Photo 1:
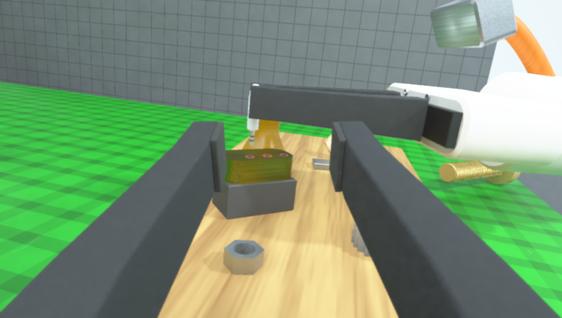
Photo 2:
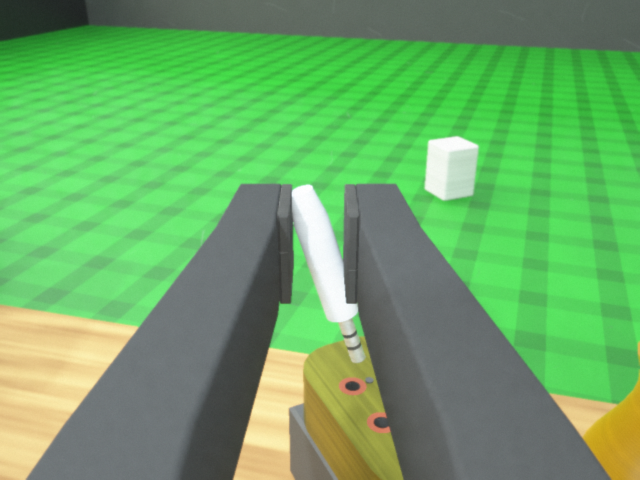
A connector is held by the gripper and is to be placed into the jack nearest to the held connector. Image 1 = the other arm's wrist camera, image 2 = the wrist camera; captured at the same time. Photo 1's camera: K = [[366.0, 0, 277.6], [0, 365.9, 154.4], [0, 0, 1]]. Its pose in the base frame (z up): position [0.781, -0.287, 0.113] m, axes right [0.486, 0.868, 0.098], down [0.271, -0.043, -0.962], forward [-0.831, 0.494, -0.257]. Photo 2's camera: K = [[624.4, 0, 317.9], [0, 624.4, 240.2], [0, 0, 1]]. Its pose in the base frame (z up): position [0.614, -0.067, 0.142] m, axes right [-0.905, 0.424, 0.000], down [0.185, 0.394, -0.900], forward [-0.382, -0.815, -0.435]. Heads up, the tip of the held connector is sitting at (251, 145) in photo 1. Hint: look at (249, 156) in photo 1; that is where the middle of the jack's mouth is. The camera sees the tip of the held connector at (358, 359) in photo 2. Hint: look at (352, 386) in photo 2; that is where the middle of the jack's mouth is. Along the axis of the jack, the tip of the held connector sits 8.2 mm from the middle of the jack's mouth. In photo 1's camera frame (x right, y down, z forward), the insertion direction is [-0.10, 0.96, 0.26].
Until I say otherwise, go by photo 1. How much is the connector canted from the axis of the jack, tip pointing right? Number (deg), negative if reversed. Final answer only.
0

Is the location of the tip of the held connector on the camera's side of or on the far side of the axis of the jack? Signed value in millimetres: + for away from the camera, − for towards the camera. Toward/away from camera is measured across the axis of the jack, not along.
+1.3

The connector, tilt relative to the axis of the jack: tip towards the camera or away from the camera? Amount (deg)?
Away, 17°

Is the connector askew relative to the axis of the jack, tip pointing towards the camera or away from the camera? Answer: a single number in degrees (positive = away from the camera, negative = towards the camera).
+17

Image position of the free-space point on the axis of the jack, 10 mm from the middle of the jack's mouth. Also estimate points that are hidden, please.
(250, 143)

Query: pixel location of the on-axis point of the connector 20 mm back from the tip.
(253, 120)

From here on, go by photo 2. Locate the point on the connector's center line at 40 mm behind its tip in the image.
(308, 212)

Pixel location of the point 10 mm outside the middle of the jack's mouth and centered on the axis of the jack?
(353, 352)

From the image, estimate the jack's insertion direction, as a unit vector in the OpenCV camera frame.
[0.00, 0.90, 0.44]

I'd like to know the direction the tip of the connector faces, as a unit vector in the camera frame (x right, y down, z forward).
[0.30, 0.86, 0.41]

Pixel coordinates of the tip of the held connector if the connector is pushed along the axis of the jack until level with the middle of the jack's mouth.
(357, 387)

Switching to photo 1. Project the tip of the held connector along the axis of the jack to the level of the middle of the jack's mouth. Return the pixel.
(250, 156)

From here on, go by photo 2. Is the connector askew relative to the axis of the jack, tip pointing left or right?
Right
